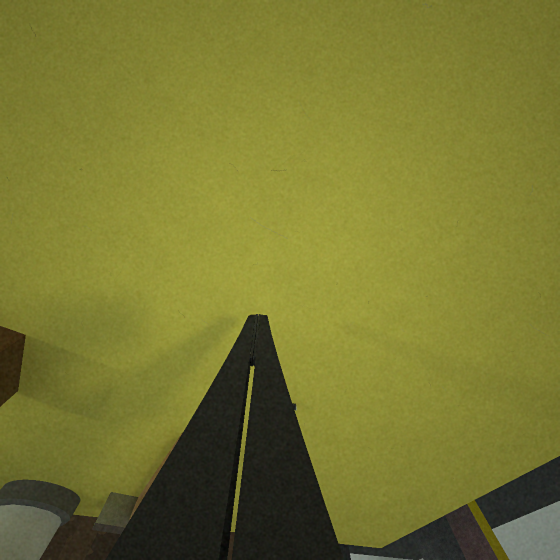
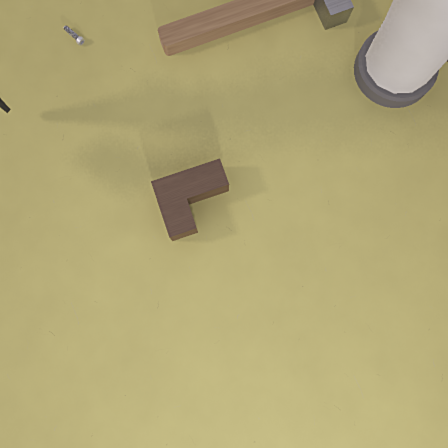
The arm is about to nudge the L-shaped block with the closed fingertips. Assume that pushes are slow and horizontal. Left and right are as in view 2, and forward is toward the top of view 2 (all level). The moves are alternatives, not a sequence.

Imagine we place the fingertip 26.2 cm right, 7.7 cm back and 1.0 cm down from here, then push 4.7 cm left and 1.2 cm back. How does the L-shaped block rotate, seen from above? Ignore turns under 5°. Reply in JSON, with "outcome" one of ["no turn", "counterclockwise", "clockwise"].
{"outcome": "no turn"}

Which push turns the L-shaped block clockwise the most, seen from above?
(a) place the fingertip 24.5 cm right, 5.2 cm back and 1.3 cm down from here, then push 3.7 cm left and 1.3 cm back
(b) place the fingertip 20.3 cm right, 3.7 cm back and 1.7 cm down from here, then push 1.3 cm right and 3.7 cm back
(b)

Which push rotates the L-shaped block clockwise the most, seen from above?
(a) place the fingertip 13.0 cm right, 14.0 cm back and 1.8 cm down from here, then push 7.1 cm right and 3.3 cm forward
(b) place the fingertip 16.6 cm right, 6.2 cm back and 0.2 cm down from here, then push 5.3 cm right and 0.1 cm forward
(b)
